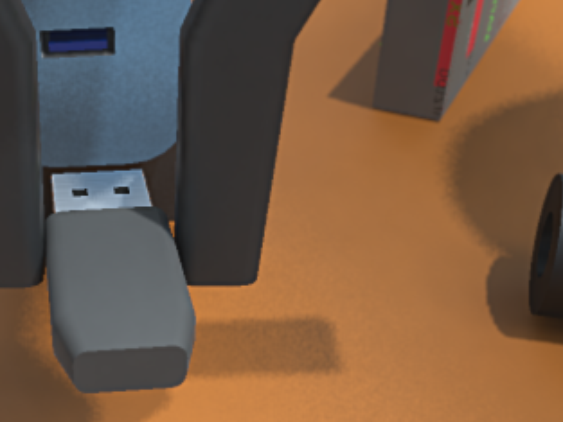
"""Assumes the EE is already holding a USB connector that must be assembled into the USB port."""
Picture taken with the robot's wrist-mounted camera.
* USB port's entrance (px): [77, 43]
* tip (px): [97, 186]
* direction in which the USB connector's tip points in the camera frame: [-0.08, -0.59, 0.81]
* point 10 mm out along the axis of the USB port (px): [76, 69]
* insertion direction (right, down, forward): [0.00, -0.63, 0.77]
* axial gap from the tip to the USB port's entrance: 41.9 mm
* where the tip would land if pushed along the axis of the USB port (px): [97, 54]
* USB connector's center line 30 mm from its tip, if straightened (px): [97, 330]
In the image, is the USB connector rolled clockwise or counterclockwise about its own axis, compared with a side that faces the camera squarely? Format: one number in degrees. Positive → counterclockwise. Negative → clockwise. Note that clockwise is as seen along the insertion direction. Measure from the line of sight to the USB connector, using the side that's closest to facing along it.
-8
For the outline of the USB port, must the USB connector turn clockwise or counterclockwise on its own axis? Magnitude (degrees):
counterclockwise, 2°
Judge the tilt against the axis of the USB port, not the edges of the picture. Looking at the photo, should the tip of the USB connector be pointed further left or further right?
It should be pointed further right.
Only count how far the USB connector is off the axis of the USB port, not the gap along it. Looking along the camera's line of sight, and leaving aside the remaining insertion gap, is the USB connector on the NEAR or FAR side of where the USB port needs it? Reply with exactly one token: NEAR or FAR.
FAR
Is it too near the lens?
No
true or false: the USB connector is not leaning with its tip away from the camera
false
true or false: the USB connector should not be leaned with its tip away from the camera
true
